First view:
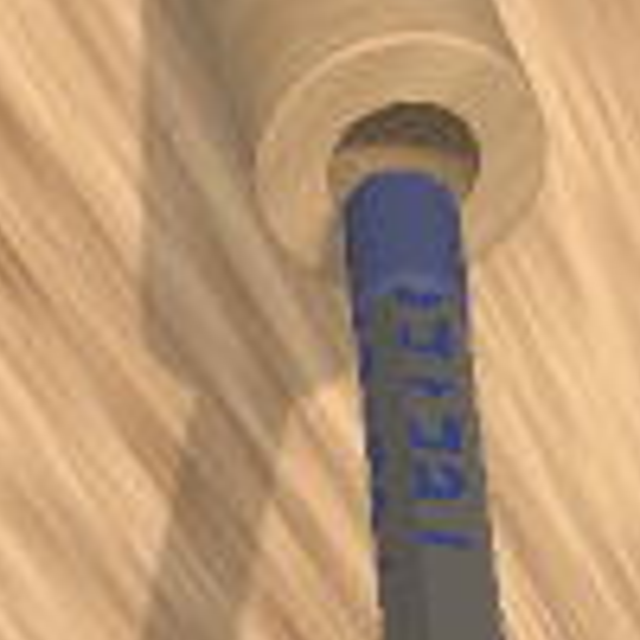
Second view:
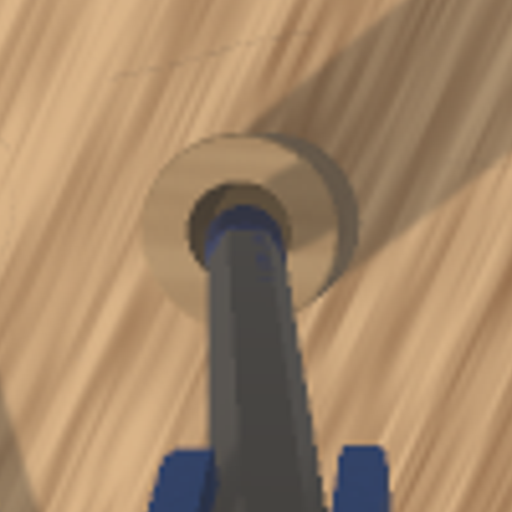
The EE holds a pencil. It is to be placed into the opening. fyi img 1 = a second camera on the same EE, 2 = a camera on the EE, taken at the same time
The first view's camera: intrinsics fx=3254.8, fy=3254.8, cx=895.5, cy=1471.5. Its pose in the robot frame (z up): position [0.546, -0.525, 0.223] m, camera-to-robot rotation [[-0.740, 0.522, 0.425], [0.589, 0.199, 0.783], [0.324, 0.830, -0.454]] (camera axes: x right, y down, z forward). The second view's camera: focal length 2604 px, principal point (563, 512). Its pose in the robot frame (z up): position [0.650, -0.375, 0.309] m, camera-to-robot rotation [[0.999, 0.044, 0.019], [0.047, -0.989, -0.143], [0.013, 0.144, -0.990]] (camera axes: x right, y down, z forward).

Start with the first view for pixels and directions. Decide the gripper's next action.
Tilt the pencil's back end 10° right and 4° away from the camera, pivoting on its leading end. Move the pencil 1.2 mm right. Then guide it straight in.
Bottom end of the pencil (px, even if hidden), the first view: (400, 208)
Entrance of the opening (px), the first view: (404, 170)
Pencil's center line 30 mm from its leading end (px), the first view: (431, 517)
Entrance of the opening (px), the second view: (239, 233)
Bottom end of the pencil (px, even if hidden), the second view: (244, 241)
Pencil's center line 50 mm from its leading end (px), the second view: (254, 351)
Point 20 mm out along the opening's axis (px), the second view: (216, 240)
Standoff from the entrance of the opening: 3.6 mm
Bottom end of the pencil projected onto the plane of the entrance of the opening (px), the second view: (248, 240)
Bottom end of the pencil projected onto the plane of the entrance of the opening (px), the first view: (387, 174)

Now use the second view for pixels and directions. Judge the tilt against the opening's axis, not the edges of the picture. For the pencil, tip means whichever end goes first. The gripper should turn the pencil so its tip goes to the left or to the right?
So the tip goes to the right.

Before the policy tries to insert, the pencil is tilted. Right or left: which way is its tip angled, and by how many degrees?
Left, 7 degrees

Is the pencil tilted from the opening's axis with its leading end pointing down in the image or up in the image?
Up

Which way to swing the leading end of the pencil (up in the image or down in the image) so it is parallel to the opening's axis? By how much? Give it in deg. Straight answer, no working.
Down, 8°
